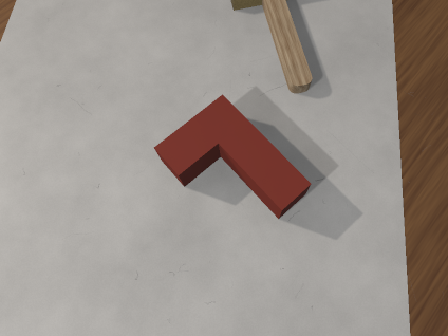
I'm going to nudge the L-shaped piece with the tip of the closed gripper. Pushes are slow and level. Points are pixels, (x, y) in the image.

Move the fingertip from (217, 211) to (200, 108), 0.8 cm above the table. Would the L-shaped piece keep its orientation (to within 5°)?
No
